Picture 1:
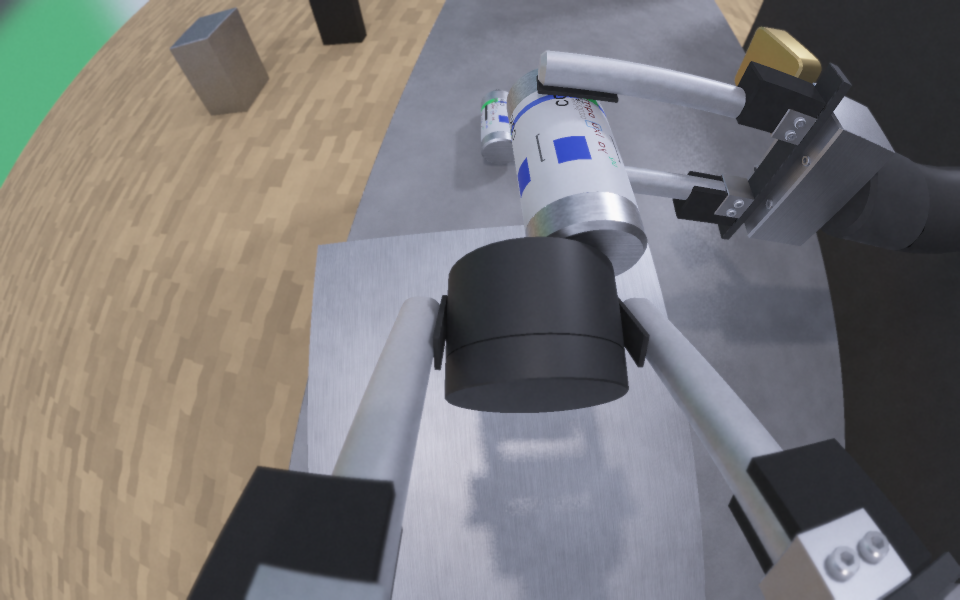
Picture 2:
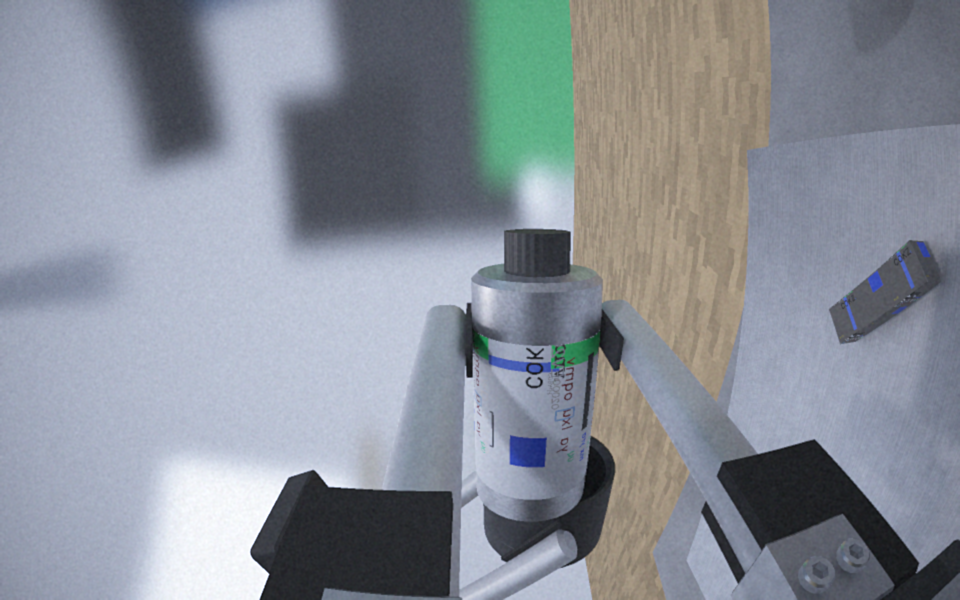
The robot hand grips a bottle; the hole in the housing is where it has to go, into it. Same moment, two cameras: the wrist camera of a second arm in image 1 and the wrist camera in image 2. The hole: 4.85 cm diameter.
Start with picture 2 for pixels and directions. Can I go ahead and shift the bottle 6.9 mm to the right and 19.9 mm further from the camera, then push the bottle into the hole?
No. Swing the bottle's back end 3 degrees nearer to the camera, pivoting on its leading end. Then make that move, and guide it straight in.
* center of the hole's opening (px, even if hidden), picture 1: [531, 281]
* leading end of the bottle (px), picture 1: [590, 260]
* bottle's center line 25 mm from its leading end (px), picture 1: [576, 199]
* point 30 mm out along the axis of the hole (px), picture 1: [526, 209]
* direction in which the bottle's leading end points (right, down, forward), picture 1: [0.06, 0.91, -0.41]
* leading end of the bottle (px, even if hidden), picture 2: [529, 489]
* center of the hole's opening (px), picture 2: [549, 462]
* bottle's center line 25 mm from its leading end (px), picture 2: [532, 434]
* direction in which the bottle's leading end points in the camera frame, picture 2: [0.02, 0.97, 0.24]
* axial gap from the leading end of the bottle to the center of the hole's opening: 2.8 mm
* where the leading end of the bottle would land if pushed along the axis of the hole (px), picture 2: [529, 494]
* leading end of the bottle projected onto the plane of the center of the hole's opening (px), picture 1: [591, 267]
